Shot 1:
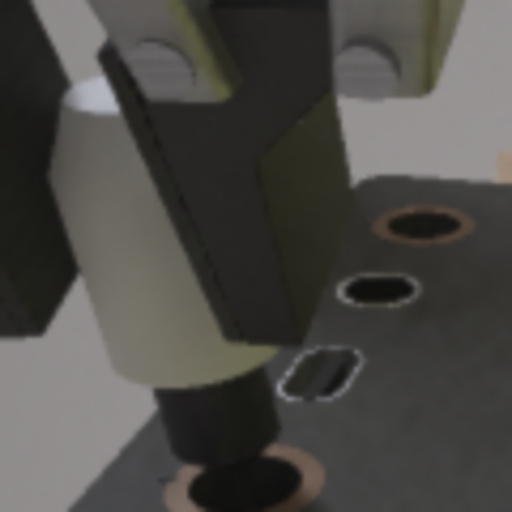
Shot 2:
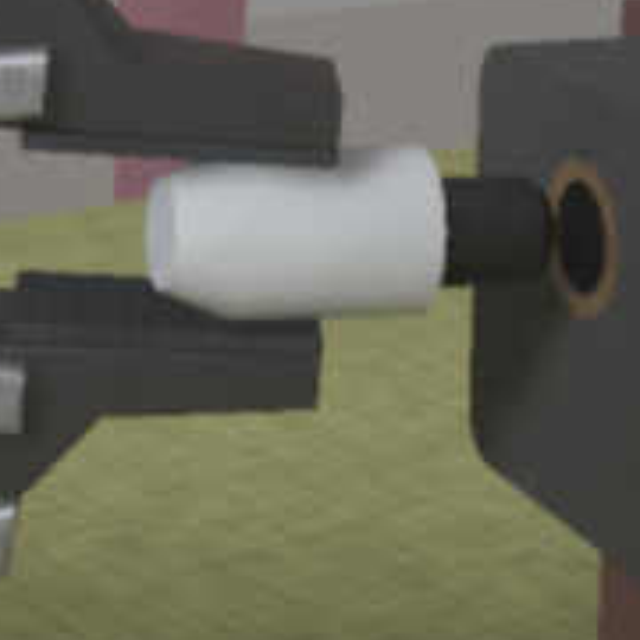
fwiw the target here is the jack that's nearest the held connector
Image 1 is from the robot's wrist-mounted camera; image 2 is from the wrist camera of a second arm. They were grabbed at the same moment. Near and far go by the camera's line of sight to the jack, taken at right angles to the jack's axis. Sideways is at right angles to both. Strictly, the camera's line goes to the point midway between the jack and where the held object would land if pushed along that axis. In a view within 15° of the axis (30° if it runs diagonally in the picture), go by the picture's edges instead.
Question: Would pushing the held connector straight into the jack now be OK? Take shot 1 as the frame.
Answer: Not yet. Tilt the held connector's tail end 5° to the right and 2° away from the viewer, pivoting on its tip. Shift the held connector 1 mm to the right. Then slide it straight in.

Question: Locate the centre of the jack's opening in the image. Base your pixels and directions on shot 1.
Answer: (245, 484)

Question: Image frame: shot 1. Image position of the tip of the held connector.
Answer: (229, 448)

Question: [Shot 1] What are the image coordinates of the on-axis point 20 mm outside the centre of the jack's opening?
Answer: (220, 330)

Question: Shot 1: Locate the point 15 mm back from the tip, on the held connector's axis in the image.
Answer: (198, 334)

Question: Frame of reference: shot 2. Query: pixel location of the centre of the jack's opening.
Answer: (581, 237)

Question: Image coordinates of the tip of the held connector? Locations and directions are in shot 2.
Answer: (539, 230)

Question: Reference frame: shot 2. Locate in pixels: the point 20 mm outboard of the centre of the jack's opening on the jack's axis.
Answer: (409, 252)

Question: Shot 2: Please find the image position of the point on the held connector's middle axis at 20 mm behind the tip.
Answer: (362, 231)

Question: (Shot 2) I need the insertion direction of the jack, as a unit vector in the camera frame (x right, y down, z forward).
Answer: [0.90, -0.02, 0.43]

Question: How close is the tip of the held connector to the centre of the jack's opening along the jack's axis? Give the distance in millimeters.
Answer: 5 mm

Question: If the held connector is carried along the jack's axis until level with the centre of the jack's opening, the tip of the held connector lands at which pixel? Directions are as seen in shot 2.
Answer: (581, 227)

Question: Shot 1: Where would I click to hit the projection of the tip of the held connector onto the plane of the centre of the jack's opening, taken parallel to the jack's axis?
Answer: (236, 484)
